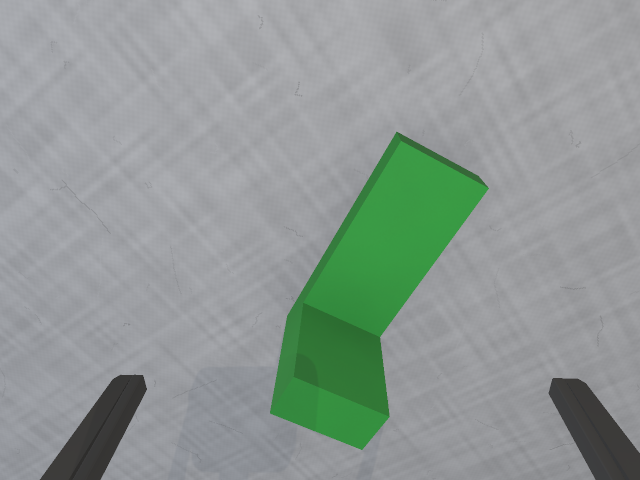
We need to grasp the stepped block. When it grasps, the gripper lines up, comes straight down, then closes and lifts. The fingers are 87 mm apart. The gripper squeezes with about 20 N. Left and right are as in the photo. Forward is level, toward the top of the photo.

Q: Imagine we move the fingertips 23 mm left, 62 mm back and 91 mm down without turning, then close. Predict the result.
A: It slips out as the fingers close.
